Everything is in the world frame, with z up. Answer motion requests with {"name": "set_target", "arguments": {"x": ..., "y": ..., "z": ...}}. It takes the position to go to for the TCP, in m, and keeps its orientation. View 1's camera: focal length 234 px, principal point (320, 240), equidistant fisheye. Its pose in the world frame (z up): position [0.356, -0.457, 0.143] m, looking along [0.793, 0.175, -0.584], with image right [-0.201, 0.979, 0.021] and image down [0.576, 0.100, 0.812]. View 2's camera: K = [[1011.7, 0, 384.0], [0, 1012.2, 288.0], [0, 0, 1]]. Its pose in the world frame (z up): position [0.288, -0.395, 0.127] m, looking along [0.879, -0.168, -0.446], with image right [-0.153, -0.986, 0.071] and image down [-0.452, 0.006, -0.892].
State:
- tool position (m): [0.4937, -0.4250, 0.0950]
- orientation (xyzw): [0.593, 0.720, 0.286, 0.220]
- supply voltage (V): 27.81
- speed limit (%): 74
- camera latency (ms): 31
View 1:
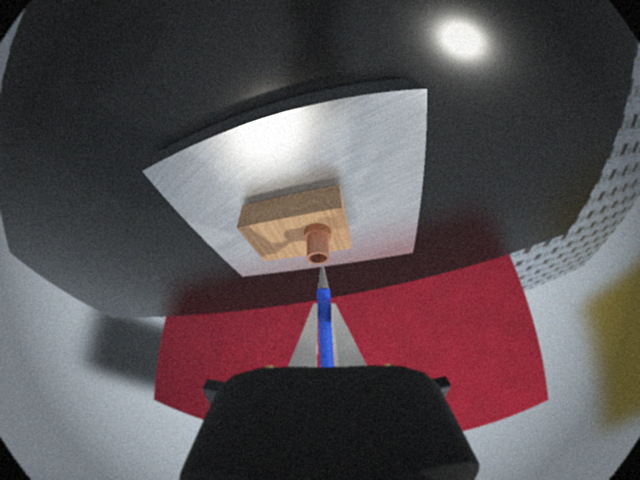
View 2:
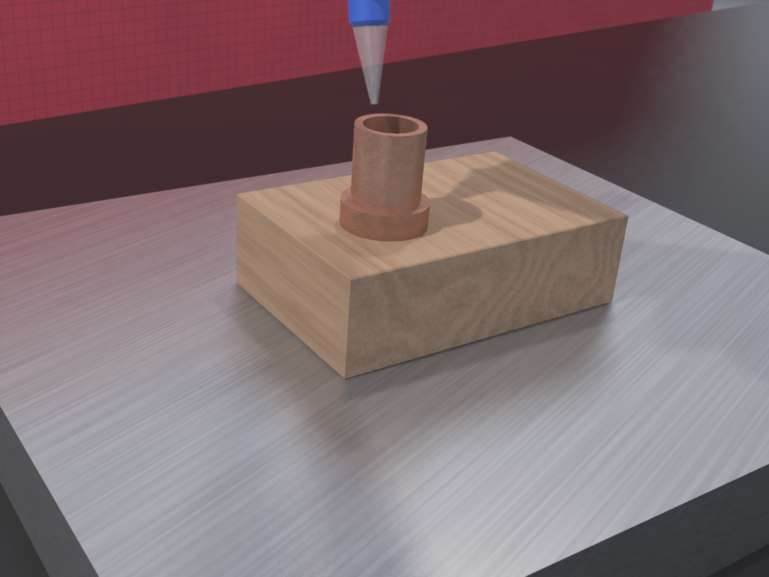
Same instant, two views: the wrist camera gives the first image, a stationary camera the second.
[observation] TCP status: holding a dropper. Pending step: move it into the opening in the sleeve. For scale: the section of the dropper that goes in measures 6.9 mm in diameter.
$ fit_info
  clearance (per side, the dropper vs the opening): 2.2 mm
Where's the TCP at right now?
[0.4937, -0.4250, 0.0950]
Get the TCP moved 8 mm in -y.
{"name": "set_target", "arguments": {"x": 0.4937, "y": -0.4330, "z": 0.0950}}
